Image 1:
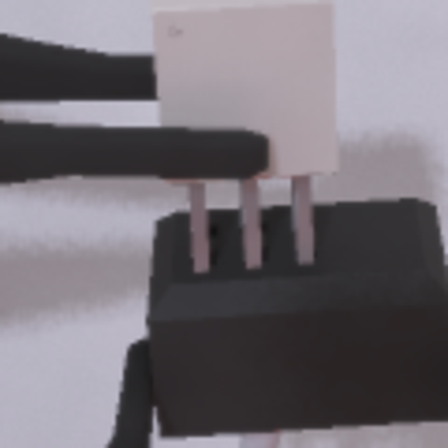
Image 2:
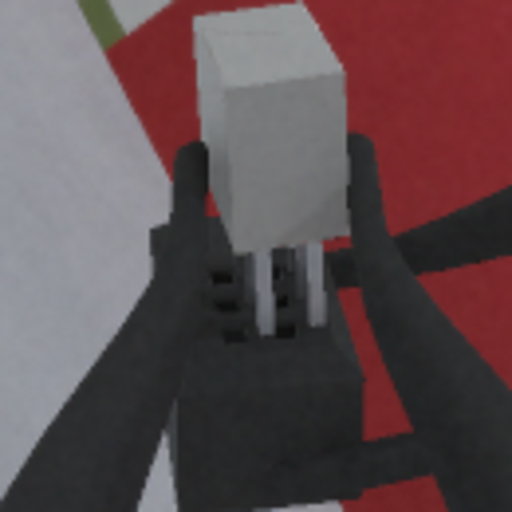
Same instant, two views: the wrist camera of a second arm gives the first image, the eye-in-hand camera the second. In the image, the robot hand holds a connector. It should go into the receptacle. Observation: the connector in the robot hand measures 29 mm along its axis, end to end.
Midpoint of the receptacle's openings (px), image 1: (254, 240)
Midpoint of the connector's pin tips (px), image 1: (251, 250)
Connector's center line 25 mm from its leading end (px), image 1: (241, 17)
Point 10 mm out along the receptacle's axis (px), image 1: (248, 154)
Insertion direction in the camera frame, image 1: [0.03, 0.88, 0.48]
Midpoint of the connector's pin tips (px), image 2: (279, 297)
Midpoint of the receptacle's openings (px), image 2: (253, 302)
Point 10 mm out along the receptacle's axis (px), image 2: (253, 217)
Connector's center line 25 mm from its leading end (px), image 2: (267, 75)
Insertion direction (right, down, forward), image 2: [-0.02, 0.93, 0.37]
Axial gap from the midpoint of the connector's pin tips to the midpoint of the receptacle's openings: 0.5 mm
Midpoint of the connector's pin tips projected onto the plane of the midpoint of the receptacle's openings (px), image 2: (279, 301)
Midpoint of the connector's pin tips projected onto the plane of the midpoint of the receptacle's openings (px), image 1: (252, 254)
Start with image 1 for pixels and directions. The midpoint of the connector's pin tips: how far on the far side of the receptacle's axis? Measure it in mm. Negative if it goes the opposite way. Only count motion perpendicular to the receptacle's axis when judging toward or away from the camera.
-2.6
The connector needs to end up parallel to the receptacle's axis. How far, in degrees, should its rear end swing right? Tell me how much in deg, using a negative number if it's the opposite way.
-1
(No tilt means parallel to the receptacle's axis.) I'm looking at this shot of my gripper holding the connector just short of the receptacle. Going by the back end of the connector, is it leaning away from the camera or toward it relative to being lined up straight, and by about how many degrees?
Away from the camera, 3°
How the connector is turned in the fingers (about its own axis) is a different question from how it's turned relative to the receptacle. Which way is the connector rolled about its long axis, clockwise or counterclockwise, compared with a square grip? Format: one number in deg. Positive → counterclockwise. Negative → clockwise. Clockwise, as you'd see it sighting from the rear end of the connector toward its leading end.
+12
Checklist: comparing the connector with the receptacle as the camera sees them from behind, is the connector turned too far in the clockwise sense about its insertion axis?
No
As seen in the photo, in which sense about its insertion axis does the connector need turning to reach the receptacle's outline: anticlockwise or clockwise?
clockwise
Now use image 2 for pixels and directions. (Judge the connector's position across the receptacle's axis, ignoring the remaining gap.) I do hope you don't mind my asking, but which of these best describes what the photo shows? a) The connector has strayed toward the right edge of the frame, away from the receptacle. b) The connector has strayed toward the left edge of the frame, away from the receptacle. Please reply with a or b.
a
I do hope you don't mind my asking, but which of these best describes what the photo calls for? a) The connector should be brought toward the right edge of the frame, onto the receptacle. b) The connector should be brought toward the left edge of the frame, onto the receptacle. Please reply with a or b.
b
